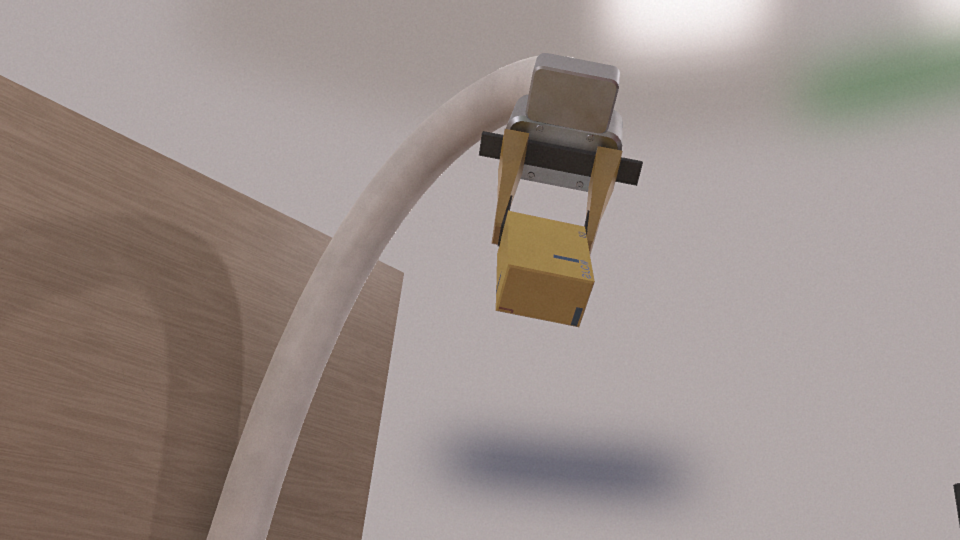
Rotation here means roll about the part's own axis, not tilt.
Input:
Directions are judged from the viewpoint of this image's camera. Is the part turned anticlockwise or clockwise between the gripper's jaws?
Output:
Clockwise
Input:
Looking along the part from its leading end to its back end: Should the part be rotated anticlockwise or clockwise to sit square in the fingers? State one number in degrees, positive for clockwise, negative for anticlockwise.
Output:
-4
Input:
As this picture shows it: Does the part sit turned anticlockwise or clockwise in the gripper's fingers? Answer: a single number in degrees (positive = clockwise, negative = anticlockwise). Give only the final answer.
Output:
4
